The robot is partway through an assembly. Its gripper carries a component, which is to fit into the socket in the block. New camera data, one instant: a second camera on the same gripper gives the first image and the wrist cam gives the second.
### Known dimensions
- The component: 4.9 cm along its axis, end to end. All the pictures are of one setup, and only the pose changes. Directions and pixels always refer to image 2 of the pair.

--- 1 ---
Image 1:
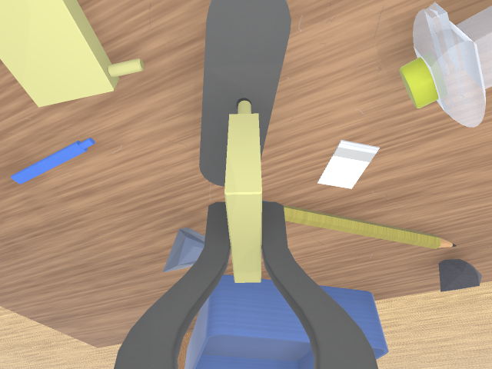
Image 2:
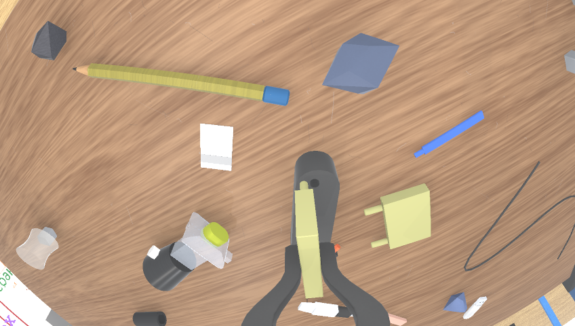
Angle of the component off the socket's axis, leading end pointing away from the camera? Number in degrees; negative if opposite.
0
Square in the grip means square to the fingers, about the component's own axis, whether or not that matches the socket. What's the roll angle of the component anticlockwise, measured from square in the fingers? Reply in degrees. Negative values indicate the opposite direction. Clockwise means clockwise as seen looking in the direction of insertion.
+2
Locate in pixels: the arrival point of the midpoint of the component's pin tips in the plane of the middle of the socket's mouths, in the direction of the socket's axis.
[306, 208]
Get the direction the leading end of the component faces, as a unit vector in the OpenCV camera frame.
[0.00, -0.47, 0.88]

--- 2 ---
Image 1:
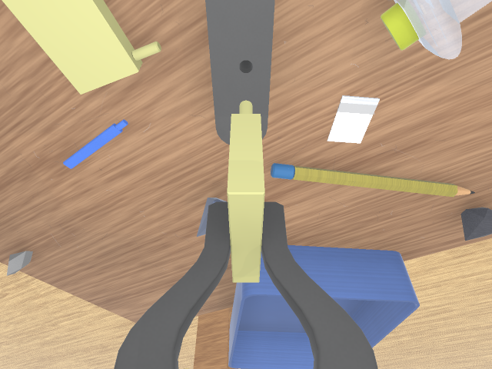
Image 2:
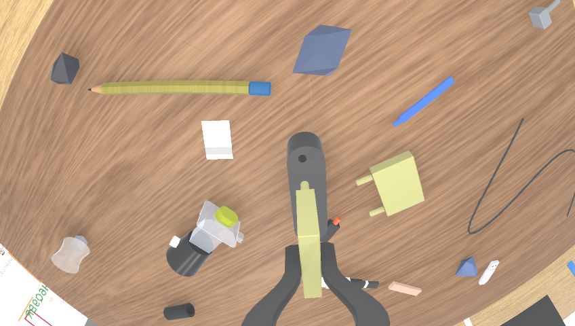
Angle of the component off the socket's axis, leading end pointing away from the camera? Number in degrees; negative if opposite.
0
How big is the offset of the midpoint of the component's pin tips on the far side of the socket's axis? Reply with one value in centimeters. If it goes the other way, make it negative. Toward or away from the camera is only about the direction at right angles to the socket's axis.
0.00
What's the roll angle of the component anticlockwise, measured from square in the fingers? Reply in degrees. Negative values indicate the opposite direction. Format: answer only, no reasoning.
0
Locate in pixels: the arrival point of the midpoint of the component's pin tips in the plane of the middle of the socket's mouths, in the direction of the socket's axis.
[304, 181]
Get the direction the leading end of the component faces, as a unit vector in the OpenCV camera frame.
[0.00, -0.47, 0.88]

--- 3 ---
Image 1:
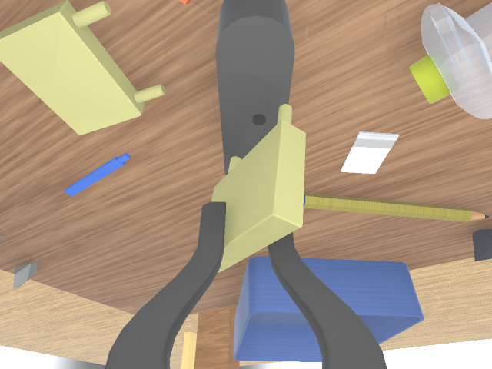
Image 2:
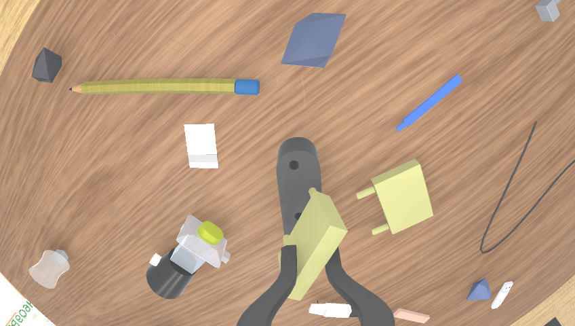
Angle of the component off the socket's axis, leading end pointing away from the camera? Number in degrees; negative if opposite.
+2
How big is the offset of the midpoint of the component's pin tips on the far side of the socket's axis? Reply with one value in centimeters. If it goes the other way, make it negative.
+1.35
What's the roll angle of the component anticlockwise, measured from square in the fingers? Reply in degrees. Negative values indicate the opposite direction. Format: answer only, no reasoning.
-31
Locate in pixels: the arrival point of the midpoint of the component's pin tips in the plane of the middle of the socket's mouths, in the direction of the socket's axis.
[298, 210]
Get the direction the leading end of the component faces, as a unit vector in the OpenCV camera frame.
[-0.12, -0.34, 0.93]

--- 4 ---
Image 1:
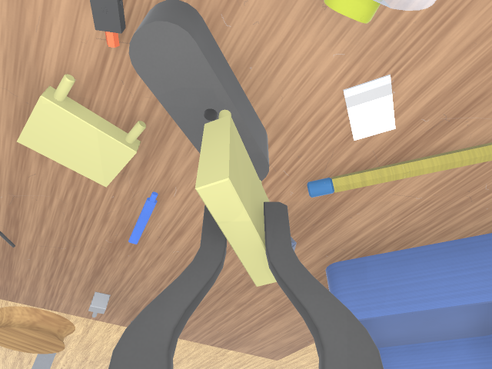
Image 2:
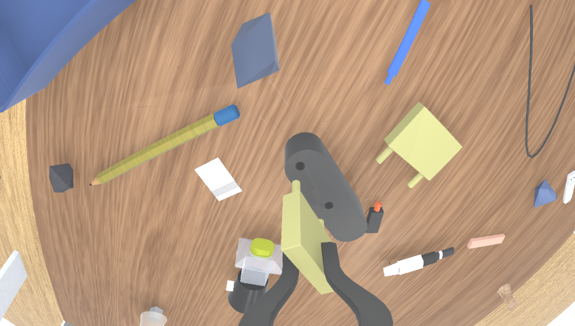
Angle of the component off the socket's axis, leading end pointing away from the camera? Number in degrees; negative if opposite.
-6
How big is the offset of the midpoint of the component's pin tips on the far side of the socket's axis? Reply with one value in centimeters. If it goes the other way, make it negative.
+0.43
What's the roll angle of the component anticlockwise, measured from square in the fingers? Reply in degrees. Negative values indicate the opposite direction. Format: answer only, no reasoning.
+21
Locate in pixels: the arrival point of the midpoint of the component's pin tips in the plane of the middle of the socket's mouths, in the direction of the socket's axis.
[307, 193]
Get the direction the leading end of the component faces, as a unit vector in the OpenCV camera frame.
[0.02, -0.58, 0.82]

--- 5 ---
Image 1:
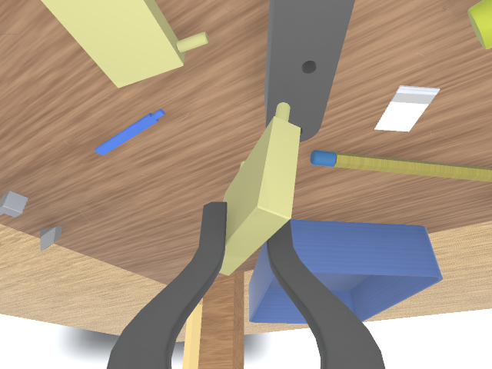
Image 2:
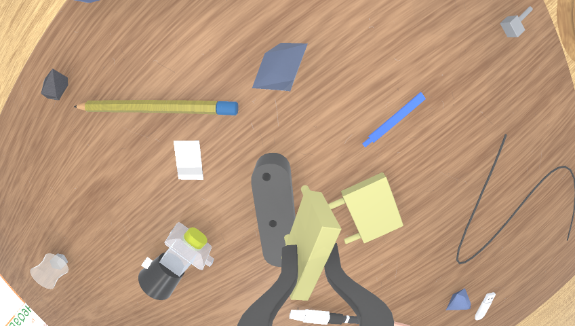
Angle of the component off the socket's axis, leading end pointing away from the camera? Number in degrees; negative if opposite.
-3
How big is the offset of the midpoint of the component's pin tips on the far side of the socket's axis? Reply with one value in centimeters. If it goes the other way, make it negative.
-0.33
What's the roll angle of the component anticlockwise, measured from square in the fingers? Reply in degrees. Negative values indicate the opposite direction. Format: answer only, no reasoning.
-22
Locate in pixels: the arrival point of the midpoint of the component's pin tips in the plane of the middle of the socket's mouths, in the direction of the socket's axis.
[295, 198]
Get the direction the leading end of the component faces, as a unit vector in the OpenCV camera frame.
[-0.16, -0.36, 0.92]
